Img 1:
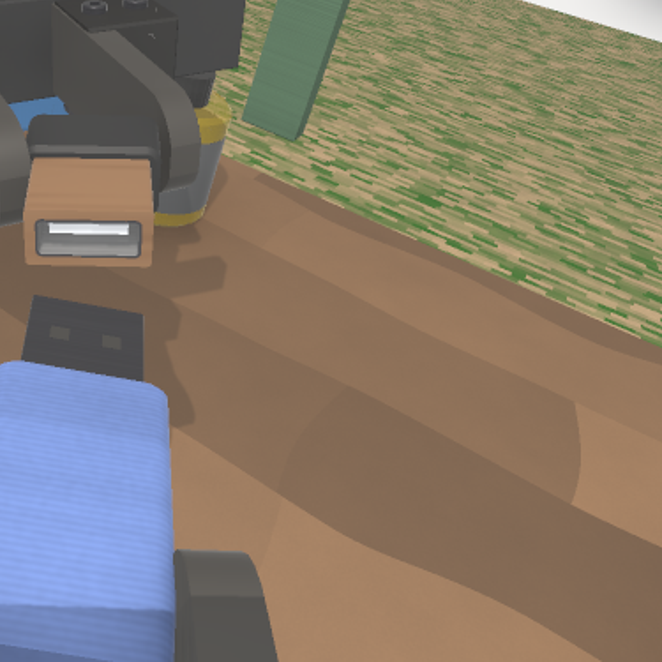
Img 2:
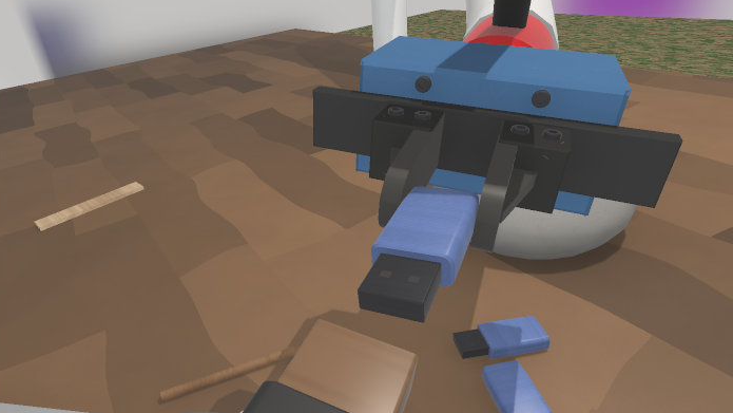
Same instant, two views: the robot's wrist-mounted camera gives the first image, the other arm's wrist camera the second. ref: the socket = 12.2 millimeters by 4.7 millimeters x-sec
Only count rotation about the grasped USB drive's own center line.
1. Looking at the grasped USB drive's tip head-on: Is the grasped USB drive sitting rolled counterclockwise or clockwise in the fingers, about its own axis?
counterclockwise
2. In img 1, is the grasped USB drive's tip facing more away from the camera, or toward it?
away
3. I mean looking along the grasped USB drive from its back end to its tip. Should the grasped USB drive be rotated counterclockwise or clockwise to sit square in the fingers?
counterclockwise
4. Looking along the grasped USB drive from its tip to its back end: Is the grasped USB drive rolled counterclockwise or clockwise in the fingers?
counterclockwise
